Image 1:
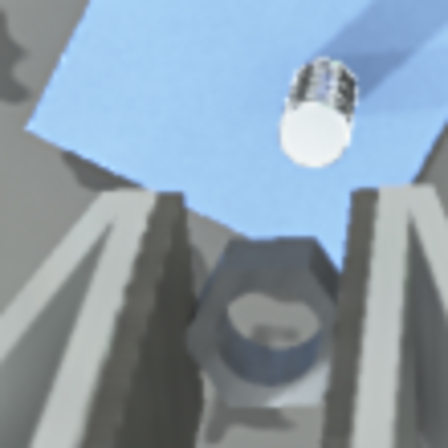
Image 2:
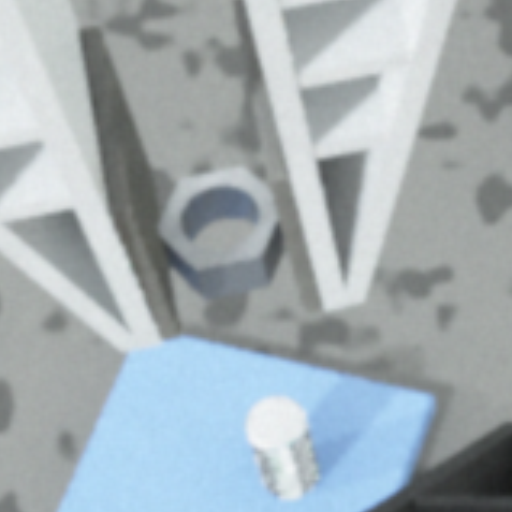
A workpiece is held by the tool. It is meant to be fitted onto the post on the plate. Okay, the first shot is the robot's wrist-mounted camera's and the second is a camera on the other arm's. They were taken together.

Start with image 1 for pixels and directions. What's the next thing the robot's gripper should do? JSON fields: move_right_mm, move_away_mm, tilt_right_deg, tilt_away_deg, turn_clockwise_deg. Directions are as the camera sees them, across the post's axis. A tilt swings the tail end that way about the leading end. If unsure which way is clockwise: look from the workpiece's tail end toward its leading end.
{"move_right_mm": -0.3, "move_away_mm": 0.2, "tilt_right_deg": 0, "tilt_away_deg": 0, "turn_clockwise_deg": 0}
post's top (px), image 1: x=313, y=136
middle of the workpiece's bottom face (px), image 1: x=277, y=302
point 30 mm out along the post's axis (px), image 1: x=272, y=302
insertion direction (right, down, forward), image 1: [-0.03, -0.27, 0.96]
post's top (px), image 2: x=275, y=421
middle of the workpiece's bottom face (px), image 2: x=229, y=250
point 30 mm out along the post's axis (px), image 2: x=225, y=252
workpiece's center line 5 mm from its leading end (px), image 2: x=220, y=218
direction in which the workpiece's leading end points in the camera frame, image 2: [0.02, 0.51, 0.86]
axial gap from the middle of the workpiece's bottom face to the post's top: 30.0 mm
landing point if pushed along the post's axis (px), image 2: x=278, y=420
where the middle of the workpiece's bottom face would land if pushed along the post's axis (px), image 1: x=317, y=135
